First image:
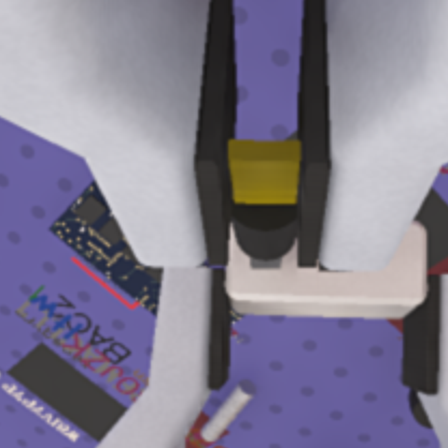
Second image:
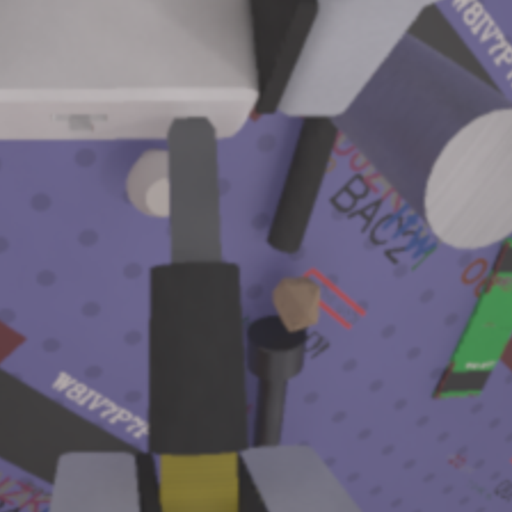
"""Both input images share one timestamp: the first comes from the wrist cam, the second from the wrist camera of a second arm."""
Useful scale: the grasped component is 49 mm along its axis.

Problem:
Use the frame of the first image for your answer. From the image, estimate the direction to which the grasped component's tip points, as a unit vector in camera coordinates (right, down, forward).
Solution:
[0.00, 0.24, 0.97]
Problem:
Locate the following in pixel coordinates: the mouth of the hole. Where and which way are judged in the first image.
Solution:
(336, 255)
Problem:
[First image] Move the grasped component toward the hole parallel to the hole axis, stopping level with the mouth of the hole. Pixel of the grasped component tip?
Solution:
(266, 256)
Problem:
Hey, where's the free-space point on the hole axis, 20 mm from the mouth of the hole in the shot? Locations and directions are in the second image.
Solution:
(79, 314)
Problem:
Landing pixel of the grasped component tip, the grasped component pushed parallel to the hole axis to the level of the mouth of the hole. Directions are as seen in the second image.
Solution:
(189, 120)
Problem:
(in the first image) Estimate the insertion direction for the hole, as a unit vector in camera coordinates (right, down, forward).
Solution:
[0.00, 0.24, 0.97]
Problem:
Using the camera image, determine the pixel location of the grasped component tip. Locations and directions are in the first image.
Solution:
(266, 256)
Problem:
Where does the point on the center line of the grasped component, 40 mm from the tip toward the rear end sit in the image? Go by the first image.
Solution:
(265, 177)
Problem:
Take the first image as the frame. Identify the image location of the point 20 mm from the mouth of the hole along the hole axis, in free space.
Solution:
(348, 222)
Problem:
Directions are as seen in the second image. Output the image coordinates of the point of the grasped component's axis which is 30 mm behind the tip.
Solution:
(197, 413)
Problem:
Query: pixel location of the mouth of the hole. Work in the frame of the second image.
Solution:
(80, 123)
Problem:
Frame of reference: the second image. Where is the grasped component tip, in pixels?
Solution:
(189, 122)
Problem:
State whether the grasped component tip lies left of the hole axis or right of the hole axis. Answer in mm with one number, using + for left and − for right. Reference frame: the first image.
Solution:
11.5
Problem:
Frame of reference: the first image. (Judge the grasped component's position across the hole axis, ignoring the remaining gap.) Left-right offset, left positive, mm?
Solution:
11.5 mm
